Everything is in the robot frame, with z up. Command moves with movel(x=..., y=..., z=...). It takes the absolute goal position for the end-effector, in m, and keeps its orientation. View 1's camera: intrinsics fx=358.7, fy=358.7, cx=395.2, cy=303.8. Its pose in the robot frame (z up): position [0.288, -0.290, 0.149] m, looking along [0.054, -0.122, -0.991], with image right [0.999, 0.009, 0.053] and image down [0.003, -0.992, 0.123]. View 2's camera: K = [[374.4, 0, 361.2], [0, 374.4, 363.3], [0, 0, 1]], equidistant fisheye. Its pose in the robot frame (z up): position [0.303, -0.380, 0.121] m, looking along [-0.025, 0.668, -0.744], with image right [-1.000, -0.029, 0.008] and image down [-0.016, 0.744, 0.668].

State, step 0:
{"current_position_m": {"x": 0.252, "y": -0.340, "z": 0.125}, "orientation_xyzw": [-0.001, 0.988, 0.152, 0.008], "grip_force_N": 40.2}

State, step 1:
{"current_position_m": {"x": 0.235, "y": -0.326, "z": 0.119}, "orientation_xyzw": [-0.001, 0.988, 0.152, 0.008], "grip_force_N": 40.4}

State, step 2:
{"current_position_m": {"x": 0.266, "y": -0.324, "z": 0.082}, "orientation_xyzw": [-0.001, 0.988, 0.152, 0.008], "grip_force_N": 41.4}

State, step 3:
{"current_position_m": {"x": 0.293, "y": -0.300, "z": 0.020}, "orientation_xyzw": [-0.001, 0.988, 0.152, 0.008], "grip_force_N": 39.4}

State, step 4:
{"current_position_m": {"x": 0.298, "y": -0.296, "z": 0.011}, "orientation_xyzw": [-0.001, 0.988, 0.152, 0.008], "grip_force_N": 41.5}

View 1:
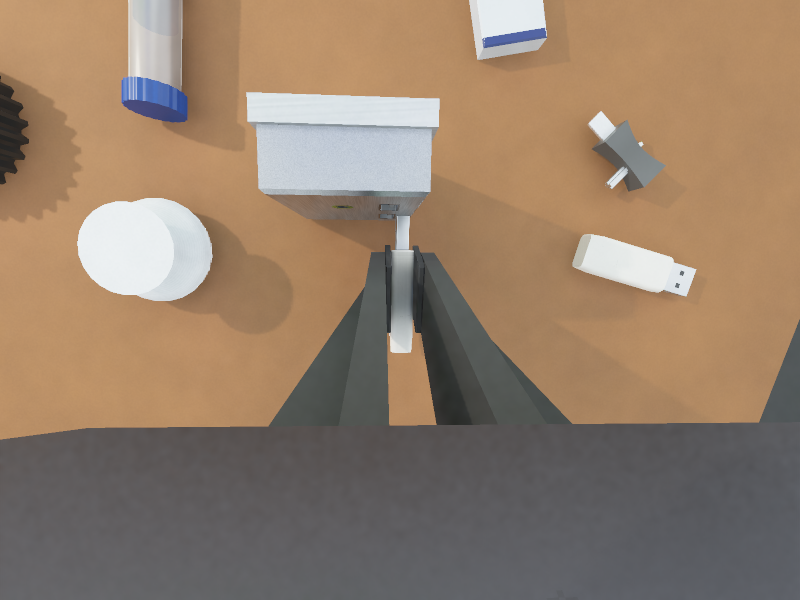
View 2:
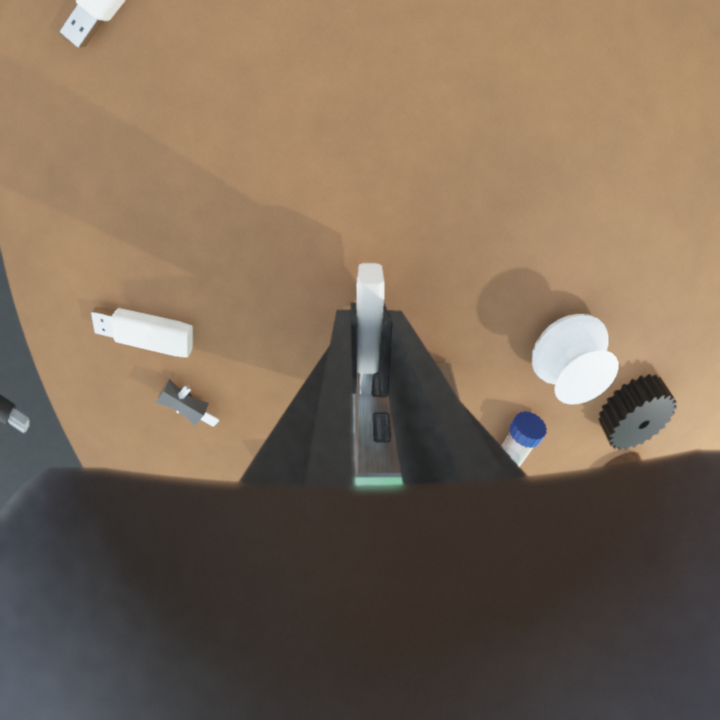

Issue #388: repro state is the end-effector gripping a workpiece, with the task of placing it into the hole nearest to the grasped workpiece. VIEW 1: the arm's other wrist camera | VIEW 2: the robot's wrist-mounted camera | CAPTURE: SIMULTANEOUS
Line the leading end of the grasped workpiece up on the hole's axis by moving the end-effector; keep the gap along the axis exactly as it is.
movel(x=0.292, y=-0.296, z=0.011)
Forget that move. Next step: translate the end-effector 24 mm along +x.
movel(x=0.322, y=-0.296, z=0.011)
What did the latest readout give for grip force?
41.5 N
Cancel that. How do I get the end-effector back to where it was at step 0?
movel(x=0.252, y=-0.340, z=0.125)
